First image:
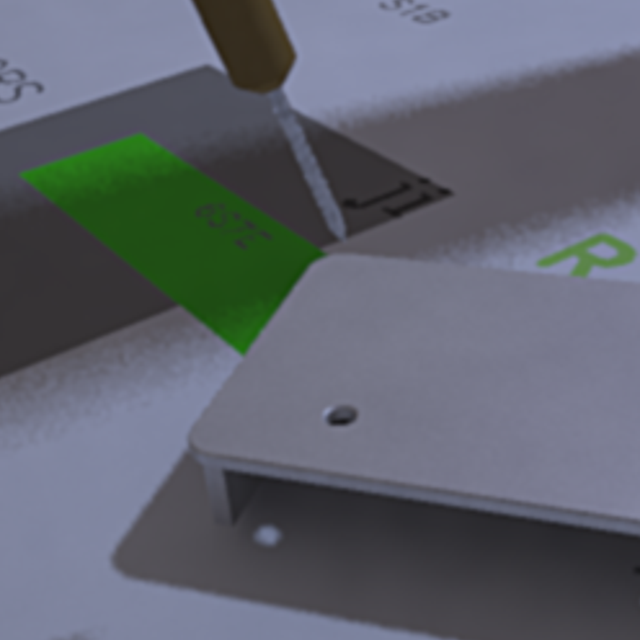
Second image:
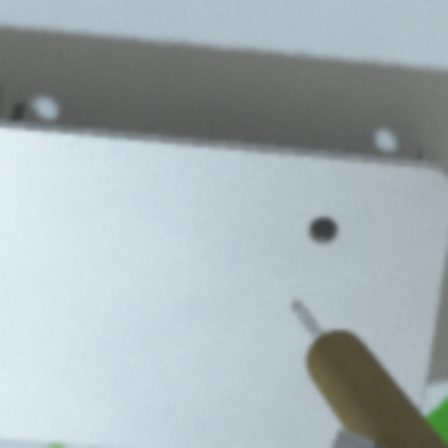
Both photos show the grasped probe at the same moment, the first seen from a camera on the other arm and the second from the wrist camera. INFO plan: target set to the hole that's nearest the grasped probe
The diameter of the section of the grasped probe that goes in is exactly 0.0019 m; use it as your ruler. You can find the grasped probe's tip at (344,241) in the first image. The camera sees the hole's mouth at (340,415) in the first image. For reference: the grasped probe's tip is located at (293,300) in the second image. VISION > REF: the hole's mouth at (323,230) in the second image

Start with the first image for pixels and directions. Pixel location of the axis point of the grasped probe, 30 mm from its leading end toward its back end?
(245,28)
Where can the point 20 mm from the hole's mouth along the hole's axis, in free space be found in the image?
(326,291)
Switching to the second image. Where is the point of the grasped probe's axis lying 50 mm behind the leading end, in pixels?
(394,437)
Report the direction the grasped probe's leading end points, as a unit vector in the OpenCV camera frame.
[-0.24, -0.25, 0.94]
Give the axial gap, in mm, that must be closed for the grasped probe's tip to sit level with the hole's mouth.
29.6 mm
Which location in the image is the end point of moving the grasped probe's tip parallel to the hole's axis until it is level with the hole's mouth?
(296,208)
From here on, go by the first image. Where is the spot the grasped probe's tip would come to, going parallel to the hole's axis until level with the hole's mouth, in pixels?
(363,434)
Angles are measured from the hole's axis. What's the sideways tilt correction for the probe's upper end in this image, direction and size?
Right, 16°
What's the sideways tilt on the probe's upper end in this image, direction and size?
Left, 16°
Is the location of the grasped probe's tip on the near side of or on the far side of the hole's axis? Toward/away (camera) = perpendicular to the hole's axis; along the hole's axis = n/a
near side
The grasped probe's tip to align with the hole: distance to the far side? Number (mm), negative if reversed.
+5.0
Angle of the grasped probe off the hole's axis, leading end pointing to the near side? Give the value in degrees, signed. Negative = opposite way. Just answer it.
-7
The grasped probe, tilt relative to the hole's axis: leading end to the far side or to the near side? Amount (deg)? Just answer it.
far side, 7°
